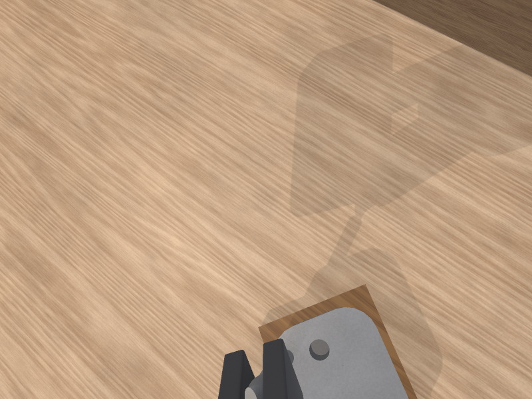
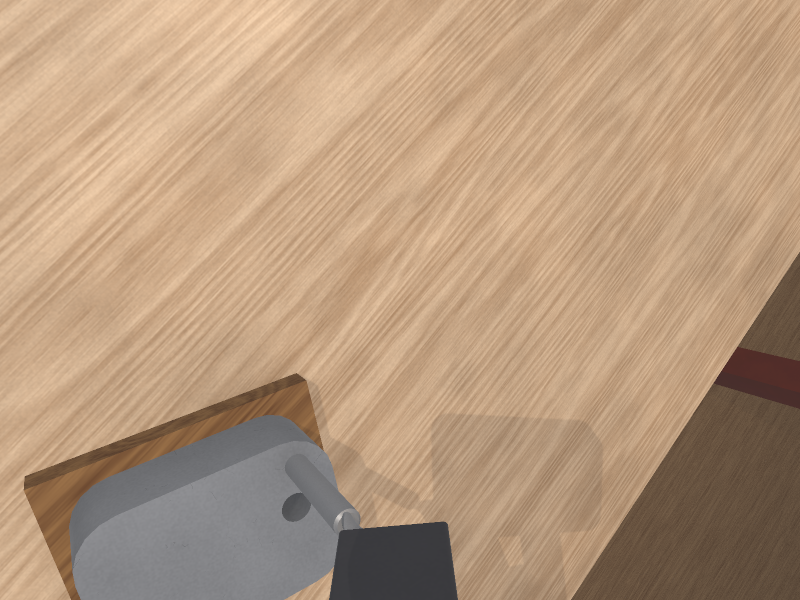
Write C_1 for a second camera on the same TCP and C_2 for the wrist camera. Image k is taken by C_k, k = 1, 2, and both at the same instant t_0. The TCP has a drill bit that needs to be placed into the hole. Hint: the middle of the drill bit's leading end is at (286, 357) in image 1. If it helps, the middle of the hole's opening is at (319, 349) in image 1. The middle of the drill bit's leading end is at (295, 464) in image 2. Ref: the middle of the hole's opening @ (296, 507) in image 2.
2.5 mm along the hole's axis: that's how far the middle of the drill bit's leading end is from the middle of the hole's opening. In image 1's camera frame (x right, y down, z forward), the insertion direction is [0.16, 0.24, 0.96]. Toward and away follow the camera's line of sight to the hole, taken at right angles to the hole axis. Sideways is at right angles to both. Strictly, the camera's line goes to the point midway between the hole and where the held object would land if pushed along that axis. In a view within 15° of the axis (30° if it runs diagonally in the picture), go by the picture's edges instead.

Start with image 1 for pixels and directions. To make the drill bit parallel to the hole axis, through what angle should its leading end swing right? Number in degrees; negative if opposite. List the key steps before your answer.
Leading end at (286, 357)
50 mm back along its center line: (265, 383)
If it were straight, that would be at (266, 380)
The difference has a component of 1.0 px left
At about 3.61 px/mm, that's 1.0 / 3.61 = 0.3 mm
Its back end leans asin(0.3 / 50) = 0° that way
Answer: 0
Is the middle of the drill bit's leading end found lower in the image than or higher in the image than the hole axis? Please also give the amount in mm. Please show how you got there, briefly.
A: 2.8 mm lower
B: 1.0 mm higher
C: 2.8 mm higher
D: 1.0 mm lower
Leading end at (286, 357), hole at (319, 349)
Gap along the axis ≈ 2.5 mm
Pushed straight in, it lands at (286, 356)
Its miss has a component of 7.5 px down in the image
Scale that way ≈ 2.65 px/mm
Offset = 7.5 / 2.65 = 2.8 mm
Answer: A
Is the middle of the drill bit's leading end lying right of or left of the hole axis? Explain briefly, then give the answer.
Leading end at (286, 357), hole at (319, 349)
Gap along the axis ≈ 2.5 mm
Pushed straight in, it lands at (286, 356)
Its miss has a component of 32.7 px left
Scale that way ≈ 2.5 px/mm
Offset = 32.7 / 2.5 = 13.1 mm
Answer: Left
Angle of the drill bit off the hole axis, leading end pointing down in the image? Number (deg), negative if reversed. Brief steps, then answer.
Leading end at (286, 357)
50 mm back along its center line: (265, 383)
If it were straight, that would be at (266, 380)
The difference has a component of 2.6 px down in the image
At about 3.94 px/mm, that's 2.6 / 3.94 = 0.7 mm
Its back end leans asin(0.7 / 50) = 1° that way, so its leading end points up in the image
Answer: -1
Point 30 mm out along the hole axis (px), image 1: (317, 359)
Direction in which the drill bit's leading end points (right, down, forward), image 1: [0.17, 0.23, 0.96]
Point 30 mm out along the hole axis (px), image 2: (345, 569)
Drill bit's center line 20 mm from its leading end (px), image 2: (326, 499)
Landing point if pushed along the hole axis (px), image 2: (292, 460)
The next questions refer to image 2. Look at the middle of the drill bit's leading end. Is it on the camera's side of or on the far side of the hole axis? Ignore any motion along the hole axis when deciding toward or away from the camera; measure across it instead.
Camera's side
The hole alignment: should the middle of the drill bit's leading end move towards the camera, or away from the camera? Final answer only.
Away
